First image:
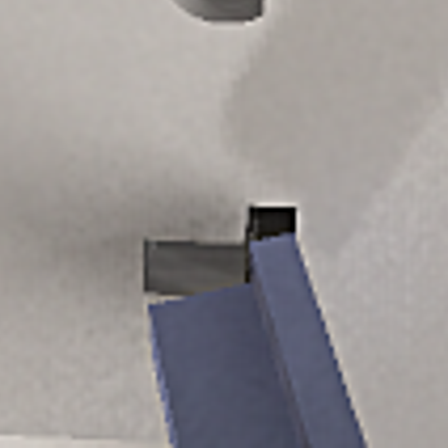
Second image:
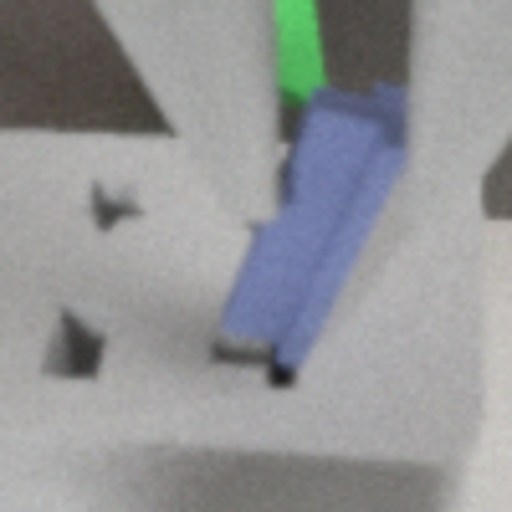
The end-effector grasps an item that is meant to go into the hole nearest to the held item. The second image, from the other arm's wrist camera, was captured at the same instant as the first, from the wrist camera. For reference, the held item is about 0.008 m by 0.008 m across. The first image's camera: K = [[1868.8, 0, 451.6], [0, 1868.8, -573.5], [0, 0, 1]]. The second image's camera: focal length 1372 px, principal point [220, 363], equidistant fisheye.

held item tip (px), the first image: [224, 313]
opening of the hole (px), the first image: [218, 270]
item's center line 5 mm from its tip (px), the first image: [241, 377]
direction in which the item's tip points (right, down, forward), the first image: [-0.29, -0.22, 0.93]
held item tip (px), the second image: [262, 327]
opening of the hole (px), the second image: [255, 352]
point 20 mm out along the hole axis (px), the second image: [250, 206]
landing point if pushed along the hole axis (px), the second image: [263, 351]
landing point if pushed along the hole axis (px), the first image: [232, 268]

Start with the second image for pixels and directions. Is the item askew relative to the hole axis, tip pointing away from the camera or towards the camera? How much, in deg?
away, 1°

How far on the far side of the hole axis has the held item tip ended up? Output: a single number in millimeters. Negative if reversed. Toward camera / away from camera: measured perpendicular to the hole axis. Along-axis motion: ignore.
0.1

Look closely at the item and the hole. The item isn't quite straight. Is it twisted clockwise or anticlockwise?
anticlockwise

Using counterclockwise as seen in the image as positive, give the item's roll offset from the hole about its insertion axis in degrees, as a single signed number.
4

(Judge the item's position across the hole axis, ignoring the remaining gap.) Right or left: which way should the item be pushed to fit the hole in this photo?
It should be pushed to the left.

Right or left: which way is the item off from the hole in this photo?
It's off to the right.

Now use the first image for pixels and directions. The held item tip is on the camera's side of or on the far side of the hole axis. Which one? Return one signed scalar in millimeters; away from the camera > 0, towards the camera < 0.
-0.3
